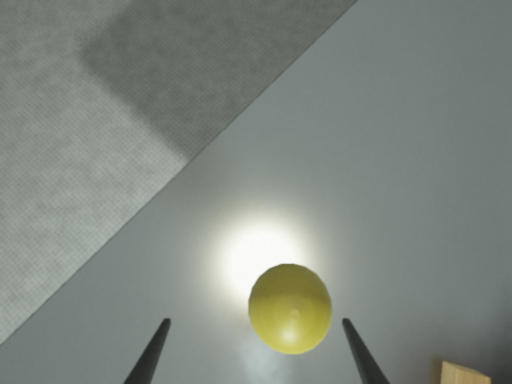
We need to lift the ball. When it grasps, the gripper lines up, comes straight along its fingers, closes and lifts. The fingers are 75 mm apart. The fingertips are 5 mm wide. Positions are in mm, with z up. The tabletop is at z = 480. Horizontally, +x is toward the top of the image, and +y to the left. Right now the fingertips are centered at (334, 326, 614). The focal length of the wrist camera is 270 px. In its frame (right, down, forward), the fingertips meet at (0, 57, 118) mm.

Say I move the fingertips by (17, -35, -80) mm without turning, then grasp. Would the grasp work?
No

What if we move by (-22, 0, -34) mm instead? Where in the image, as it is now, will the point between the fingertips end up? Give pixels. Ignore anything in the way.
(256, 349)

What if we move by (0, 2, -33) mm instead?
(253, 306)

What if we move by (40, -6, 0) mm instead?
(270, 229)

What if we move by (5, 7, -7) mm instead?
(241, 305)

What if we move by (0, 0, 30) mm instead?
(256, 342)

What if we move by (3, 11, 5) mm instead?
(229, 316)
